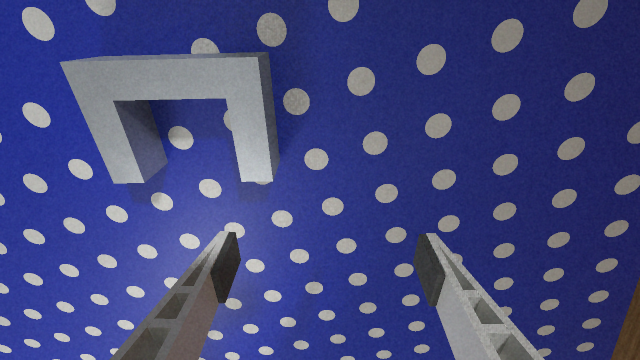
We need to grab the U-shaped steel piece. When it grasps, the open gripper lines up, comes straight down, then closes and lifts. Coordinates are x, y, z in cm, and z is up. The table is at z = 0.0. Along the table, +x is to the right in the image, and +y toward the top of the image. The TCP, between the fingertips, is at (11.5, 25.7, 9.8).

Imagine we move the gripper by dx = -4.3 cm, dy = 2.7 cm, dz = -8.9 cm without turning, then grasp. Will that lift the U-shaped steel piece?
Yes

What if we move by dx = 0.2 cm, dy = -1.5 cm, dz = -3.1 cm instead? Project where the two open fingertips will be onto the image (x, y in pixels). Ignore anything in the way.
(264, 225) and (396, 227)

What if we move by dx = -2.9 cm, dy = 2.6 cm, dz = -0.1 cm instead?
(138, 182) and (335, 184)

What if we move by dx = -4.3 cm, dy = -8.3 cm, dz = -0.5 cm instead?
(182, 357) and (303, 359)

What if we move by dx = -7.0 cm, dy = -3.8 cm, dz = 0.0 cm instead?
(90, 309) and (237, 311)
